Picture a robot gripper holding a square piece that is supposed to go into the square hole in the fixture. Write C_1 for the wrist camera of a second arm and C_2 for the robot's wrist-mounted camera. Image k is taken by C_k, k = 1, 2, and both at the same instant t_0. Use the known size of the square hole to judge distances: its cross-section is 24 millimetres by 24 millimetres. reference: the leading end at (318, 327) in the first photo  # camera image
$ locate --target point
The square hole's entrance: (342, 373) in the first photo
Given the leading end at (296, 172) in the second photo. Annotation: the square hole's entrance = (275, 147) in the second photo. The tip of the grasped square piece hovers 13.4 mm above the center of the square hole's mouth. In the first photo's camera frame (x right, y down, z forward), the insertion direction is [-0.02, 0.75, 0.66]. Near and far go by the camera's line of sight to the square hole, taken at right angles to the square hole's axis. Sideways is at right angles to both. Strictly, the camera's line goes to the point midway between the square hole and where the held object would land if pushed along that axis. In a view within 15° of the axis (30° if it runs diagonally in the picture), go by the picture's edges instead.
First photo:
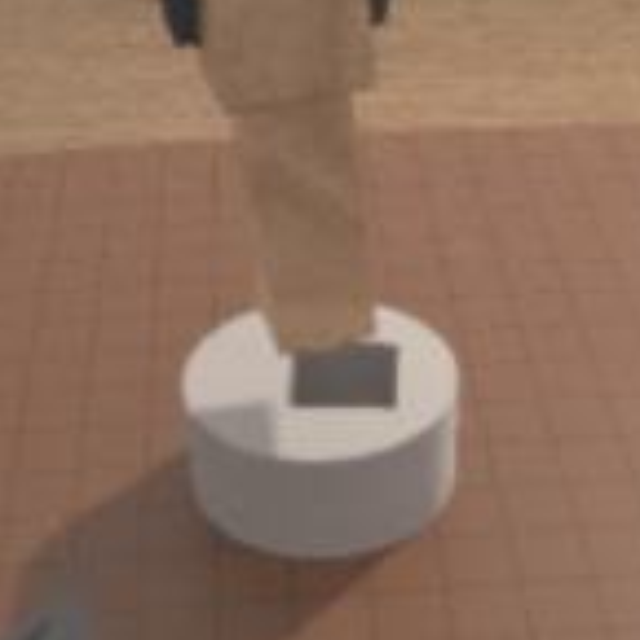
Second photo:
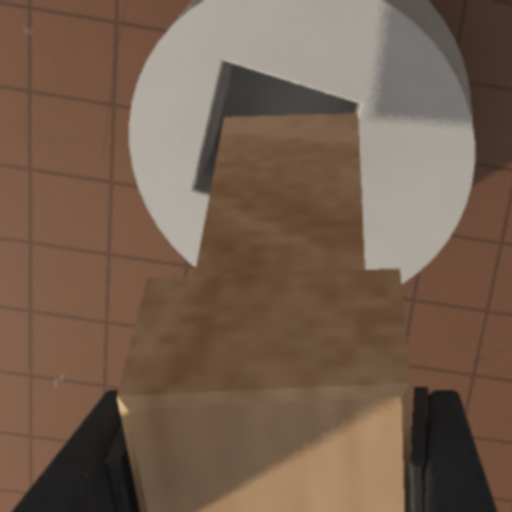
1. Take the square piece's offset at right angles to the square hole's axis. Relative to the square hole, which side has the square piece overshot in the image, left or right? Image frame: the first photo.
Left

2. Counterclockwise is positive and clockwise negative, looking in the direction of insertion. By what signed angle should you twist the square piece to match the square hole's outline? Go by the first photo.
-18°

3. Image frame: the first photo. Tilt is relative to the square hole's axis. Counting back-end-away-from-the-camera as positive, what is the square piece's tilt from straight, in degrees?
5 degrees

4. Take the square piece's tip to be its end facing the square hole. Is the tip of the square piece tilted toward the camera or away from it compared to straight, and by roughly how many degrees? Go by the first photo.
Toward the camera, 5°

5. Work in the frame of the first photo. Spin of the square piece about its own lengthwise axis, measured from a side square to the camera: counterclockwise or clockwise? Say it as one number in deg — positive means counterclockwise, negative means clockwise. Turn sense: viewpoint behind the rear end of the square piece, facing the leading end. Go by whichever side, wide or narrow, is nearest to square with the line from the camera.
+9

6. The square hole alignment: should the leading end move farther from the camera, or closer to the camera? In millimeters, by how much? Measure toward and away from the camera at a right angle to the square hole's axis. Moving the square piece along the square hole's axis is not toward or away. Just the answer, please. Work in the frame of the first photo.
1 mm farther

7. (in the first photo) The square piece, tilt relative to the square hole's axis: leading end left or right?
right

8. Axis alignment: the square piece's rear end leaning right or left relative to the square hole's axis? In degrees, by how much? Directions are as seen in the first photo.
5° left
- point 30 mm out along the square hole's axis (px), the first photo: (339, 257)
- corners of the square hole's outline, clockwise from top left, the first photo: (292, 341), (399, 344), (394, 408), (281, 405)
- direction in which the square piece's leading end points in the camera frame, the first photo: [0.07, 0.80, 0.60]
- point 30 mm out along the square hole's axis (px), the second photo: (252, 211)
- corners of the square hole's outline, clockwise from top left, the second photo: (223, 60), (361, 104), (324, 228), (193, 190)
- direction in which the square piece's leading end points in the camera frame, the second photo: [-0.08, -0.58, 0.81]
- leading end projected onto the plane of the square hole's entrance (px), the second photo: (304, 146)
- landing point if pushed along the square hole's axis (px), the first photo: (320, 378)
